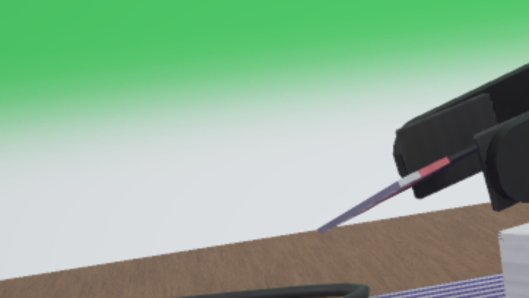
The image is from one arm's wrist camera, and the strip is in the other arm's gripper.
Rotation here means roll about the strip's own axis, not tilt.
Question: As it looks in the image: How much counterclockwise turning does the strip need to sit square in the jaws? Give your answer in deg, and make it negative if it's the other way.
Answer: -19.4
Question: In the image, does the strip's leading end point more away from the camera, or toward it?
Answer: Toward
